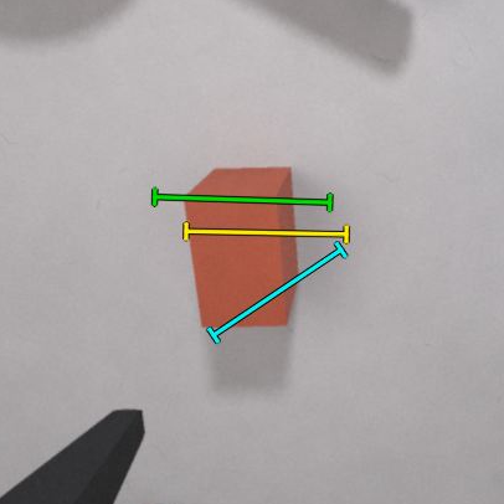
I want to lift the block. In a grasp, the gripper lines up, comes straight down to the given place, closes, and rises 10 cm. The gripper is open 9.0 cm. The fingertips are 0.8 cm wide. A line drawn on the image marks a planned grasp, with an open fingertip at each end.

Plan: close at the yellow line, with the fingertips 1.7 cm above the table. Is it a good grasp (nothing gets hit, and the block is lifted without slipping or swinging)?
Yes
